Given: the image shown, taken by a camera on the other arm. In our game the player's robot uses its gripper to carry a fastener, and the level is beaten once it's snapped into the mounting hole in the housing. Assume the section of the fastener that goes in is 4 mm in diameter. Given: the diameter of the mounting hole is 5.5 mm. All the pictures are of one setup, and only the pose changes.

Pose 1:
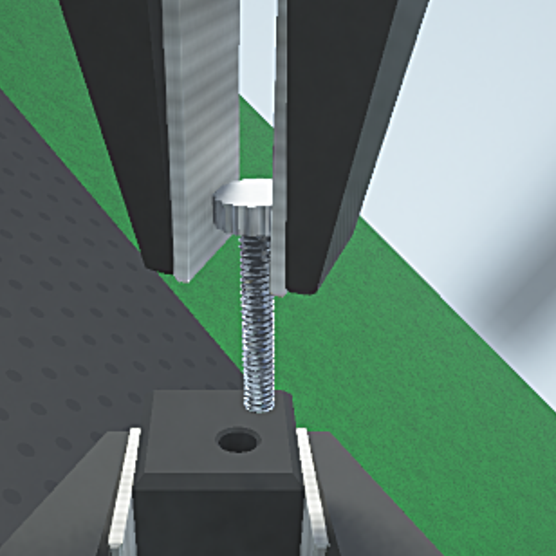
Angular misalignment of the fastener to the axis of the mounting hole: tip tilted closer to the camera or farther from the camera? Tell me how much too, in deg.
0°
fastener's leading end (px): (259, 406)

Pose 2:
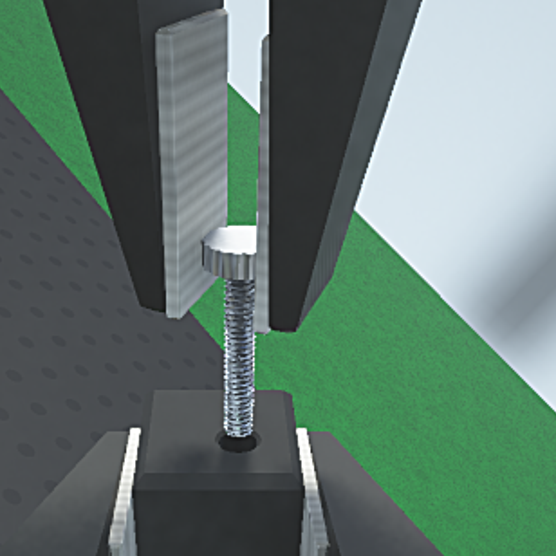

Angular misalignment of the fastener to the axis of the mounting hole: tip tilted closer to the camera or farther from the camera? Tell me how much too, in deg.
0°
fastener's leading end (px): (238, 430)

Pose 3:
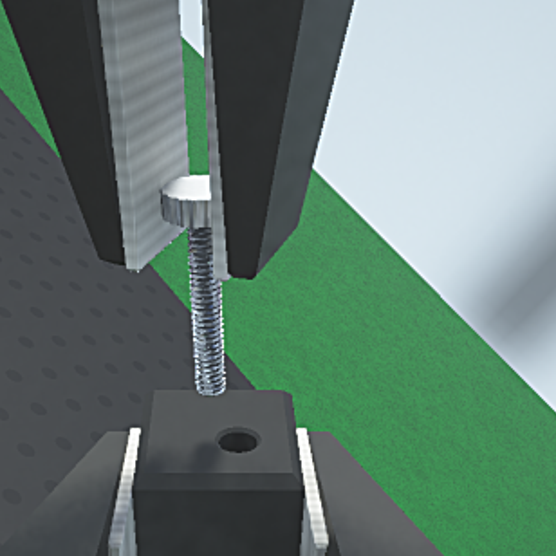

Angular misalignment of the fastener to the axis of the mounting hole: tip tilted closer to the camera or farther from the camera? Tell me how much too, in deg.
0°
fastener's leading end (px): (210, 389)

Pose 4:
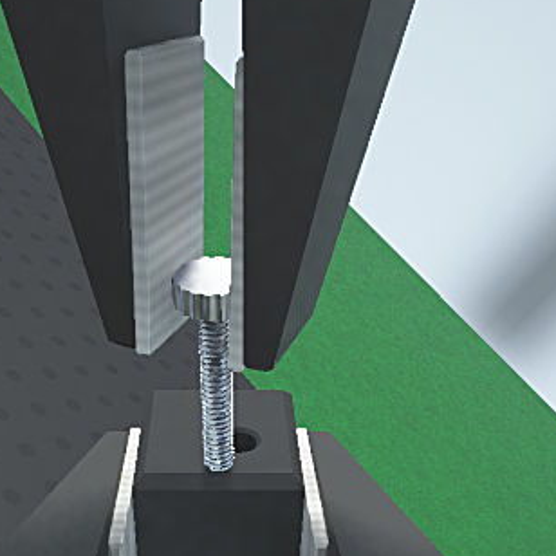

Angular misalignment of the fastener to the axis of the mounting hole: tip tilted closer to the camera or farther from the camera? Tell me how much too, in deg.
4° farther
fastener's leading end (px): (218, 463)

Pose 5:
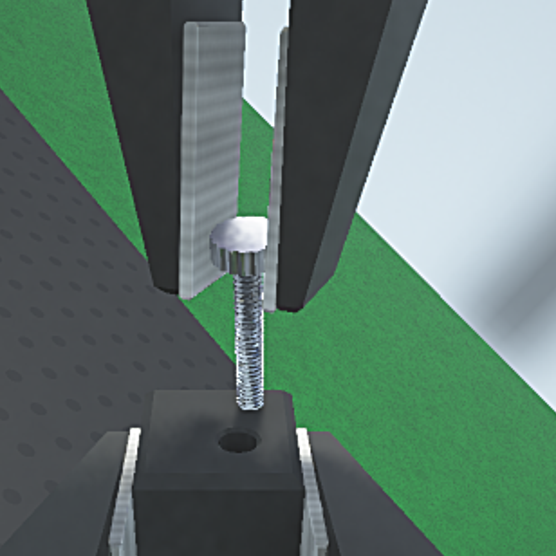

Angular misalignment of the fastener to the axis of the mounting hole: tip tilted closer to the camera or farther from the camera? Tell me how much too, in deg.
8° farther
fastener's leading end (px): (250, 403)

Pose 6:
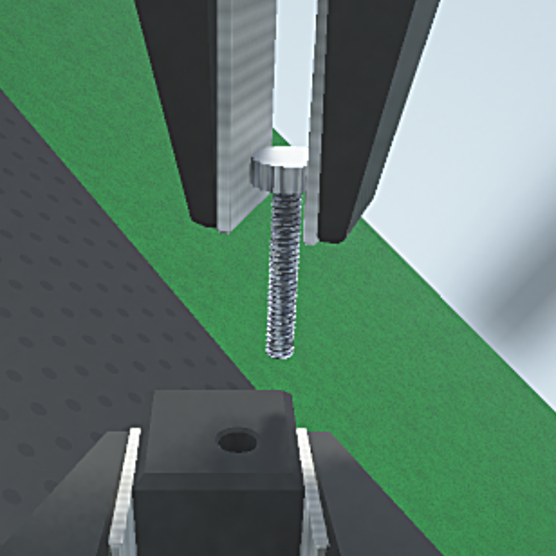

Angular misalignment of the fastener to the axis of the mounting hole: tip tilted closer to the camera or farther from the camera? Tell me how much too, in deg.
0°
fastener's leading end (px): (279, 353)

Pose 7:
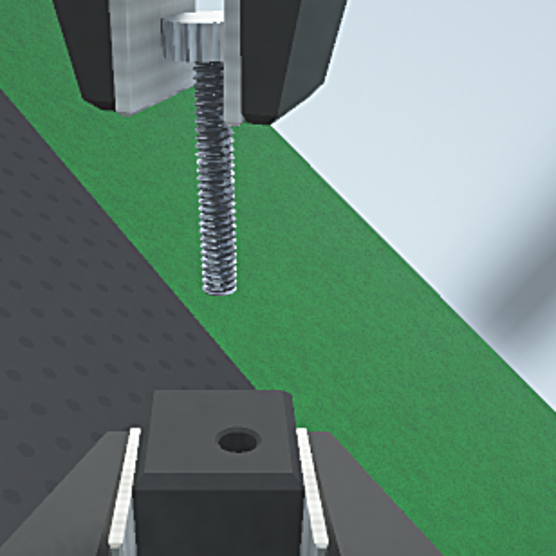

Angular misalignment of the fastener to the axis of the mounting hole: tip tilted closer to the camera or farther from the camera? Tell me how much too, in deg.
1° closer
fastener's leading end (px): (219, 289)
